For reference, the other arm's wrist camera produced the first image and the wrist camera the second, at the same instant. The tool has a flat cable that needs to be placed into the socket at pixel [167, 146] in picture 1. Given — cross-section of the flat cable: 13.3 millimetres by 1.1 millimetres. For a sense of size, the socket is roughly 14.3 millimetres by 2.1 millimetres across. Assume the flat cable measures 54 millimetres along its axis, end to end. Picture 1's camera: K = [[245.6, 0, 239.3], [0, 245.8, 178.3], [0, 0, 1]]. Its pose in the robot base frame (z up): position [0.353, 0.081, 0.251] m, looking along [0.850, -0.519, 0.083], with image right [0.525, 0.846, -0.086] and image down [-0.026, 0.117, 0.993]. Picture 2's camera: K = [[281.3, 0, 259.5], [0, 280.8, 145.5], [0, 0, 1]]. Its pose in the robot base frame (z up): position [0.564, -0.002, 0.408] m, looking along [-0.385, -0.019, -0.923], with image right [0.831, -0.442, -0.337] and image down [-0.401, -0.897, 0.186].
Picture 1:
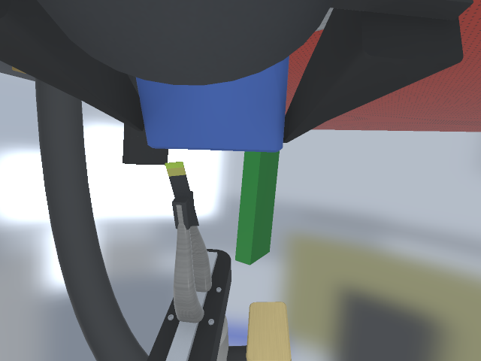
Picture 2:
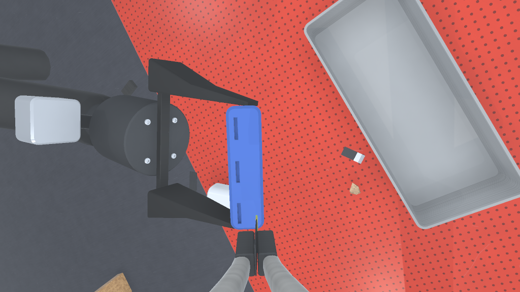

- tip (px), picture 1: (173, 162)
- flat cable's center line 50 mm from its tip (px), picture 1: (189, 222)
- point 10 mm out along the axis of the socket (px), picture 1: (169, 161)
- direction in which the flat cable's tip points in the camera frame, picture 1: [-0.15, -0.91, -0.39]
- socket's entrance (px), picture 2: (239, 213)
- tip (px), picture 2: (256, 225)
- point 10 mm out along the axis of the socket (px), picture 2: (238, 219)
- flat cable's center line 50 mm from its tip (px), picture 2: (255, 257)
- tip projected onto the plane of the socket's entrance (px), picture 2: (256, 216)
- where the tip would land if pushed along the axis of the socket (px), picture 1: (170, 140)
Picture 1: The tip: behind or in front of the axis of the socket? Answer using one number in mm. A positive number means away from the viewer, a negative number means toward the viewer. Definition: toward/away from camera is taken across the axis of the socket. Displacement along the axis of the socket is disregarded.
11.5
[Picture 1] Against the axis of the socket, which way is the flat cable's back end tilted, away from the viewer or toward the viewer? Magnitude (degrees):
toward, 5°
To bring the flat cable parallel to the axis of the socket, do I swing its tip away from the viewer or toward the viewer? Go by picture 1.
toward
